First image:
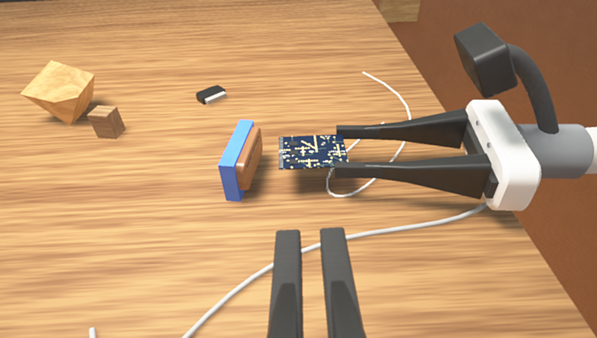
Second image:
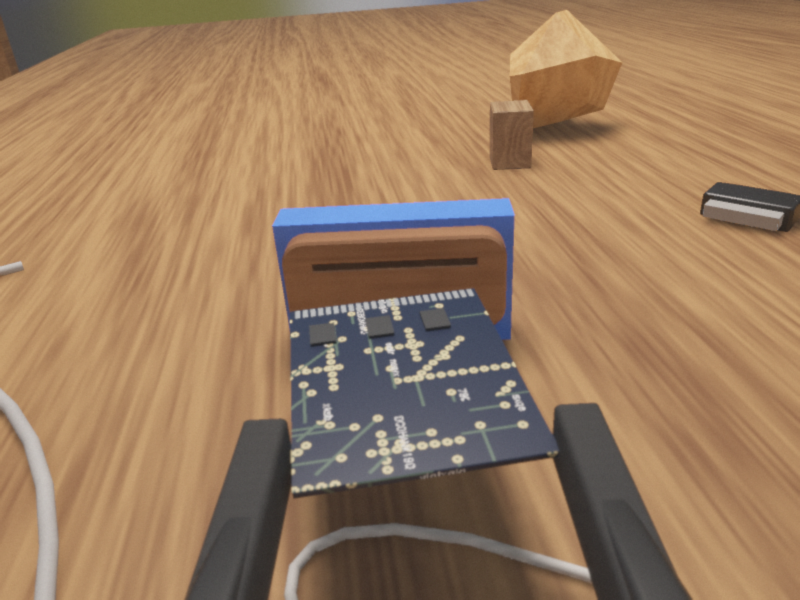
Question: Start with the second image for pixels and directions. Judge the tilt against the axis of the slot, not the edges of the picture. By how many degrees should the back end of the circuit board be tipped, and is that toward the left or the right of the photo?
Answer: 10°, toward the left.

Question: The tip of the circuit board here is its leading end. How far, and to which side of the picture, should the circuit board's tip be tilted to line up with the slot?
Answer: 10° to the right

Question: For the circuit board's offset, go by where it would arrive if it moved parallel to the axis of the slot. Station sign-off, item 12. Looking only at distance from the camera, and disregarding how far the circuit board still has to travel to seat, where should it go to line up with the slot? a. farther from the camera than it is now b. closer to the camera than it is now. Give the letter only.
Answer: a

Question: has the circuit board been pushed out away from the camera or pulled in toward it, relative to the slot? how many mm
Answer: pulled in toward the camera, 1.5 mm

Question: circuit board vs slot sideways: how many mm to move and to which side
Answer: 2.1 mm, right

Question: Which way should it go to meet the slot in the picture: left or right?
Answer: Right

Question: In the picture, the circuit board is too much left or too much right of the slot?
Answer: Too much left
